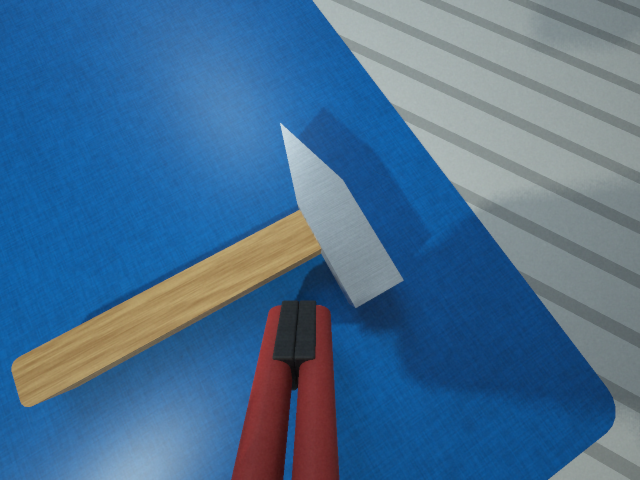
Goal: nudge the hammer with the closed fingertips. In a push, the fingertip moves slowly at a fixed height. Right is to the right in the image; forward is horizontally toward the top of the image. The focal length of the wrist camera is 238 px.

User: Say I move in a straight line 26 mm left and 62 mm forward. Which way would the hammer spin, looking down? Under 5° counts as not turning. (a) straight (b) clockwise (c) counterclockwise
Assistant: b
